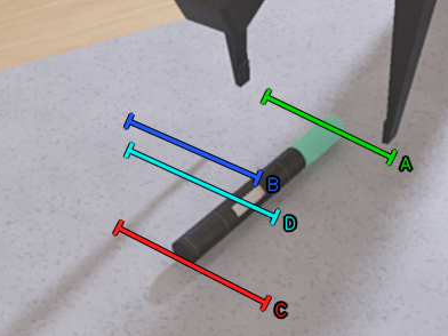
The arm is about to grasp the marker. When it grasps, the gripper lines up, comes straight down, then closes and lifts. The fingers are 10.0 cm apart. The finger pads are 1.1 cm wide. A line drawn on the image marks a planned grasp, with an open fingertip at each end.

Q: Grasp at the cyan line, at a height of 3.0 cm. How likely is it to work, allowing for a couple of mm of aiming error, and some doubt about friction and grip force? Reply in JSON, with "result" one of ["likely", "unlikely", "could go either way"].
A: {"result": "unlikely"}
